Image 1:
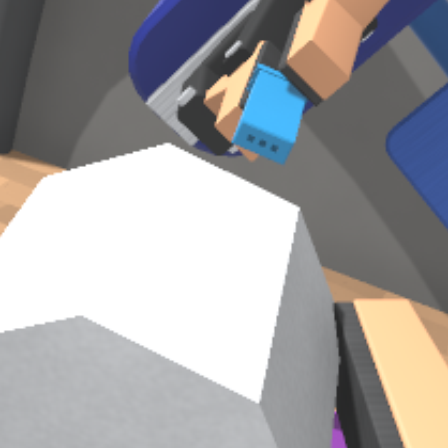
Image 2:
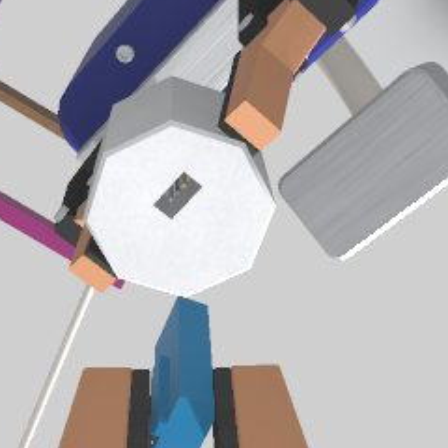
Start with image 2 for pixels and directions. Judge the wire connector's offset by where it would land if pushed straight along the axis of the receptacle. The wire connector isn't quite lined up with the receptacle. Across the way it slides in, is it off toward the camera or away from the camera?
toward

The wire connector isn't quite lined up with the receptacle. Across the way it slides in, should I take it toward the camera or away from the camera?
away

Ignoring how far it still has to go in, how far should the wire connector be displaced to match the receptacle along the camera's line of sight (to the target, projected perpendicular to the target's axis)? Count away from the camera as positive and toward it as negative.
+1.7 mm

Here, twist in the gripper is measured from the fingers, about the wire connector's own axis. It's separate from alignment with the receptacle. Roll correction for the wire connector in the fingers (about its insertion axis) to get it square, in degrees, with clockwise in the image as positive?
-22.4°

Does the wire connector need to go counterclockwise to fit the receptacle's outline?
No
